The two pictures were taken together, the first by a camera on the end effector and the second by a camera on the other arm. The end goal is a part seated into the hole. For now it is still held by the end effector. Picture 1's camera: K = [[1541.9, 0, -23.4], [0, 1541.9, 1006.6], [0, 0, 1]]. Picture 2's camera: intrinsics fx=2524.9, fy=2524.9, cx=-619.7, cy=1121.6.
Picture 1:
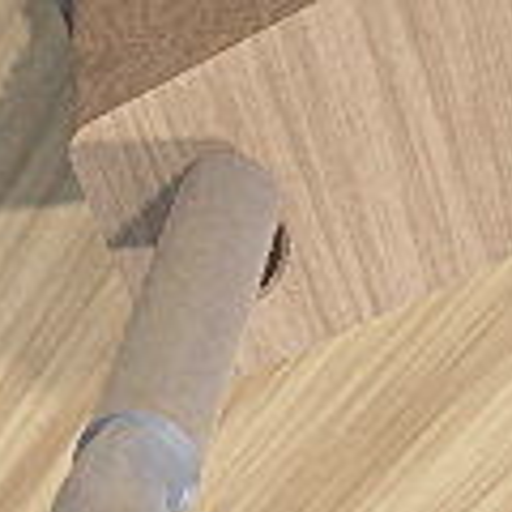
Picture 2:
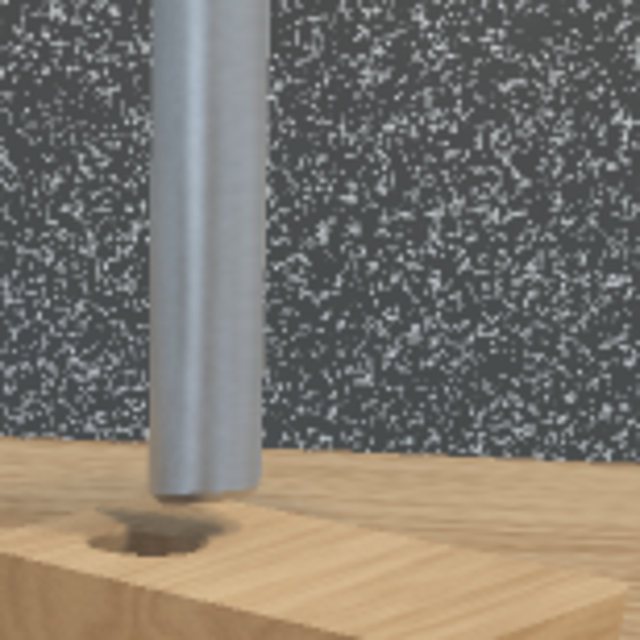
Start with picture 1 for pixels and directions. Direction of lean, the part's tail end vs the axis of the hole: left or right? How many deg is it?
11 degrees left
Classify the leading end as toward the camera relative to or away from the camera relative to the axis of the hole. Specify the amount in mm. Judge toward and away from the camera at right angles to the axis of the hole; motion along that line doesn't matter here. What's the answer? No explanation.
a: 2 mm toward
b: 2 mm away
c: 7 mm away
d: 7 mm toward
d
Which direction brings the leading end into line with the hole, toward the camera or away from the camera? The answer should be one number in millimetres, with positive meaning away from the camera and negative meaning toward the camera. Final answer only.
7
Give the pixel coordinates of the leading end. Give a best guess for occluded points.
(229, 204)
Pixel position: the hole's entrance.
(230, 254)
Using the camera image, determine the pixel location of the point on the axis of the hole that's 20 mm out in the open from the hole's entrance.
(241, 343)
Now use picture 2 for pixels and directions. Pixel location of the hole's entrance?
(144, 539)
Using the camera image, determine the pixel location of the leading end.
(203, 500)
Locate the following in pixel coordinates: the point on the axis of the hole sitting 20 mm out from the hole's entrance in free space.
(165, 337)
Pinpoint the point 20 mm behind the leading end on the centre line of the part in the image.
(206, 294)
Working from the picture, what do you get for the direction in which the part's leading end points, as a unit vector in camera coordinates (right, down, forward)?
[0.08, 0.96, 0.28]
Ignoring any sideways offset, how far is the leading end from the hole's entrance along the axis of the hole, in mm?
3 mm
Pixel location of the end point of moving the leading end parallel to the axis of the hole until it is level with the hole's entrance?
(200, 532)
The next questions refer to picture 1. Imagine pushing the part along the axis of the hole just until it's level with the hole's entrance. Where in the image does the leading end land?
(228, 191)
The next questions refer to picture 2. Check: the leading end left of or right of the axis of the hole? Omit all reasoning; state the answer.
Right
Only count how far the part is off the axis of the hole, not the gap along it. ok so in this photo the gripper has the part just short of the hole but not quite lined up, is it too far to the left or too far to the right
too far to the right
